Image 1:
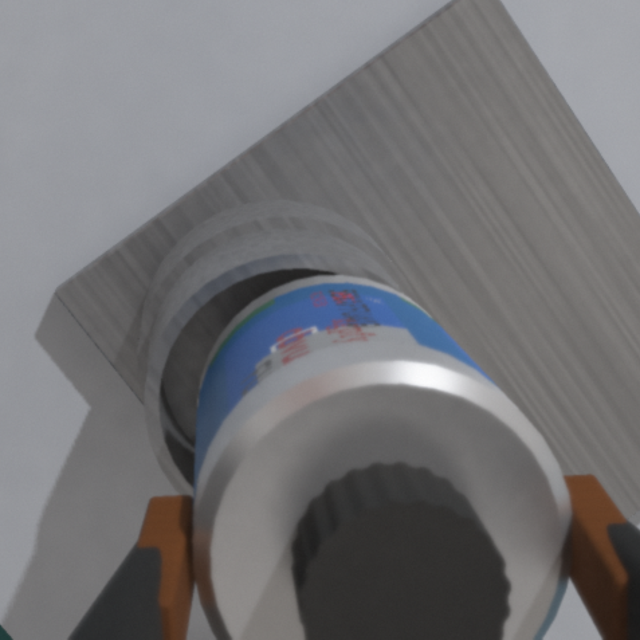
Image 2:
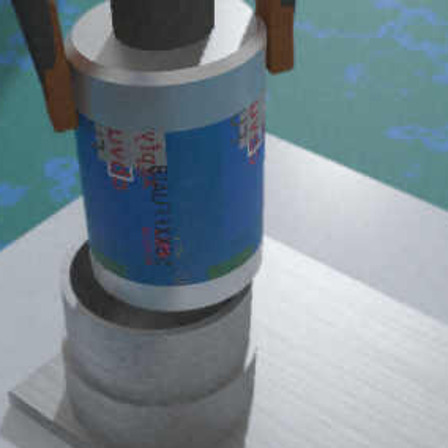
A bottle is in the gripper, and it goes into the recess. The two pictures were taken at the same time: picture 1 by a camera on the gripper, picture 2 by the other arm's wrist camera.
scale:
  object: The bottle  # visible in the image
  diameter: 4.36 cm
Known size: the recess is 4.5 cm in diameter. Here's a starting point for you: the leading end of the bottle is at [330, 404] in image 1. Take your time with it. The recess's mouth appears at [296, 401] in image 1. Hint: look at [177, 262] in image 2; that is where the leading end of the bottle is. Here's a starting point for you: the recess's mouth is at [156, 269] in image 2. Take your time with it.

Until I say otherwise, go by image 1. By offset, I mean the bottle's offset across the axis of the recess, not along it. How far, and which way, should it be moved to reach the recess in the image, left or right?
5.2 mm left

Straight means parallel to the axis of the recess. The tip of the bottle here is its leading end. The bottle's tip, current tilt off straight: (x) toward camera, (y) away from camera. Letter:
y

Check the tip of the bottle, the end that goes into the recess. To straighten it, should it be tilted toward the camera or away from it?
Toward the camera

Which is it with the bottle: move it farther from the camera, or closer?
Move it closer to the camera, 1.8 mm.

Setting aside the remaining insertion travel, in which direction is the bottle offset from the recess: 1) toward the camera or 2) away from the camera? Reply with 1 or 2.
2

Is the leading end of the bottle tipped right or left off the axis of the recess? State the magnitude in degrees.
0°

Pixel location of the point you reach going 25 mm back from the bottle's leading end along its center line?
[348, 451]

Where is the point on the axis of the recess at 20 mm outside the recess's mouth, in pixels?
[308, 445]

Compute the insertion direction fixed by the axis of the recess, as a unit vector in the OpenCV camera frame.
[-0.08, -0.20, 0.98]

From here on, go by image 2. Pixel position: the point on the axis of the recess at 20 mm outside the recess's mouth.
[153, 205]

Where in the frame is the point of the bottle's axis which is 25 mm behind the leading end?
[172, 177]

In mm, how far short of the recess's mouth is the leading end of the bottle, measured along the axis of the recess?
1.3 mm

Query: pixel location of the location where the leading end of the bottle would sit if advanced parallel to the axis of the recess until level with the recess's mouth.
[177, 266]

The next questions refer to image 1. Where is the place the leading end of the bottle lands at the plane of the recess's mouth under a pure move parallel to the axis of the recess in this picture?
[329, 401]

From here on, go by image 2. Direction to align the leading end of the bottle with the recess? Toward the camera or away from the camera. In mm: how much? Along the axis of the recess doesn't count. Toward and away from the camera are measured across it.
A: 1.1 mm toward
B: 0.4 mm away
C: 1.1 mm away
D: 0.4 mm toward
A

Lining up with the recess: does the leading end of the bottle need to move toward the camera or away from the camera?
toward
